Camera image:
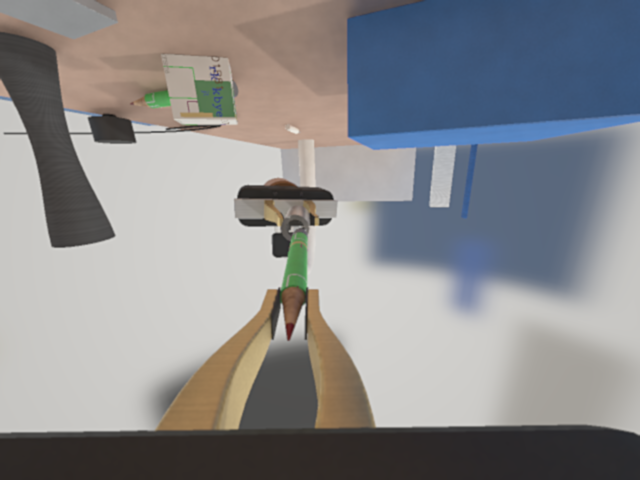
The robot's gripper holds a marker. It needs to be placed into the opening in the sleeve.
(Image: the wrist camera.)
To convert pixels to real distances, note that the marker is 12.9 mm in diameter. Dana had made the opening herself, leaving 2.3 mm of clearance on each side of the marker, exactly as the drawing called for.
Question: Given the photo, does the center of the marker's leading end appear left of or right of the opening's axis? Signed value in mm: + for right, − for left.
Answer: +5.6
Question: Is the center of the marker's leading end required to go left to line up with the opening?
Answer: yes
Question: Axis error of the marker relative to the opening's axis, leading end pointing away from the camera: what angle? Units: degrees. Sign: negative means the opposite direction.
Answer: -0.4
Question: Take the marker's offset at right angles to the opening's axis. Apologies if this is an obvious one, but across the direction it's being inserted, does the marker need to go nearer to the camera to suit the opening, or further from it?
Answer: further
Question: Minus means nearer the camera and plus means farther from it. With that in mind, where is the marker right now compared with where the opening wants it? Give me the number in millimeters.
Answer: -2.2 mm
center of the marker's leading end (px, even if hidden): [300, 235]
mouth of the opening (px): [295, 228]
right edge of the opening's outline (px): [304, 230]
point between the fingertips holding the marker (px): [293, 297]
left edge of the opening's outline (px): [286, 226]
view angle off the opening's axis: 15.7 degrees
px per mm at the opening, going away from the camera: 1.0
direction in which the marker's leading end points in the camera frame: [-0.05, -0.32, 0.95]
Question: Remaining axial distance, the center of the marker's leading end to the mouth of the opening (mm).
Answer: Hard to tell at this size: roughly 15 to 39 mm. A closer look would help.
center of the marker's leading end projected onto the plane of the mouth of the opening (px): [301, 227]
